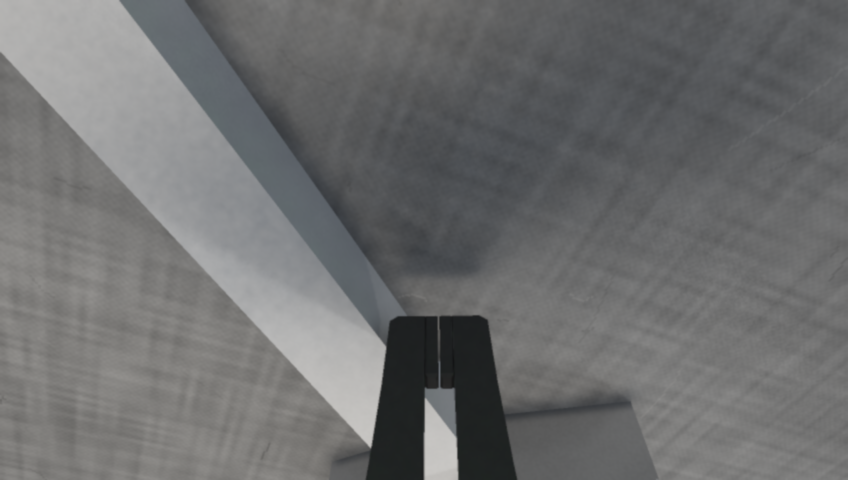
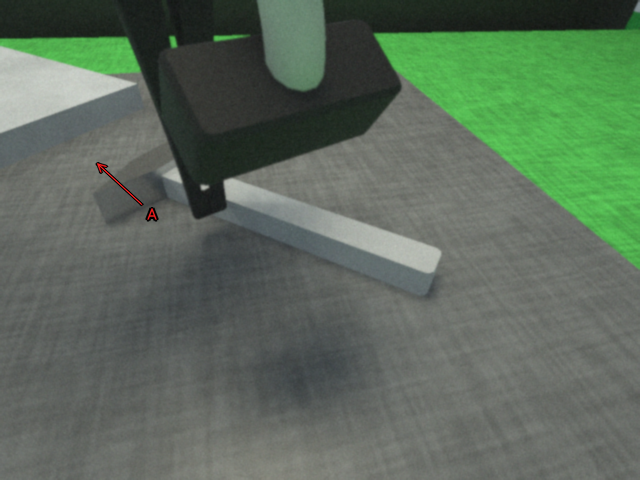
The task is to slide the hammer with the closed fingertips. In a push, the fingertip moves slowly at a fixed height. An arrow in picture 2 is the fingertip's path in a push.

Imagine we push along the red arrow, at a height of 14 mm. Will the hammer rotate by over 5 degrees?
Yes
